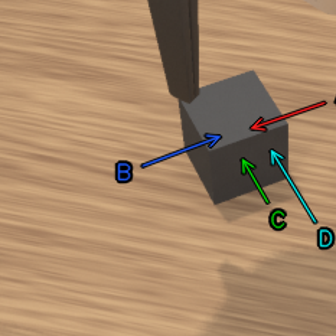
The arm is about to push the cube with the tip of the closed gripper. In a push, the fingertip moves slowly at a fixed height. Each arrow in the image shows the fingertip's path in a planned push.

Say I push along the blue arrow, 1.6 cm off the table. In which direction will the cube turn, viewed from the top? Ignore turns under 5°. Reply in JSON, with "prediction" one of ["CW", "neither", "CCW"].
{"prediction": "CW"}
